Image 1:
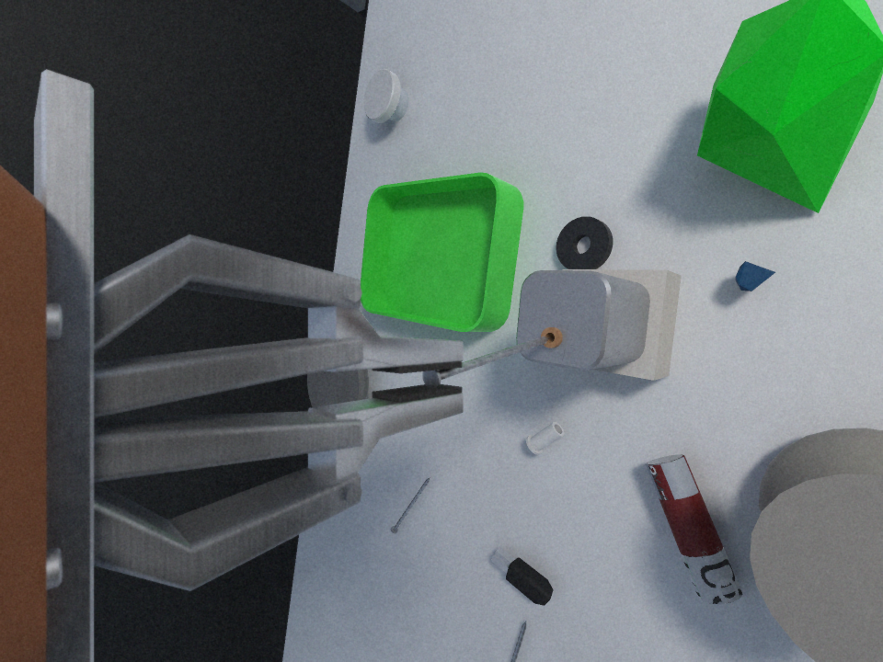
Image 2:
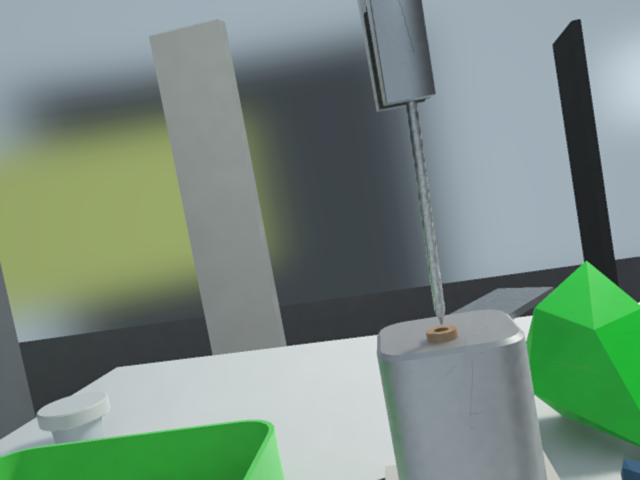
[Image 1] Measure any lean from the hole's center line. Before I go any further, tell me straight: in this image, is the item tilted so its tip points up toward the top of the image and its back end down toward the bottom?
Yes

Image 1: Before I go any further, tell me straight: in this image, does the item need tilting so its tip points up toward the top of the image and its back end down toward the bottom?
No
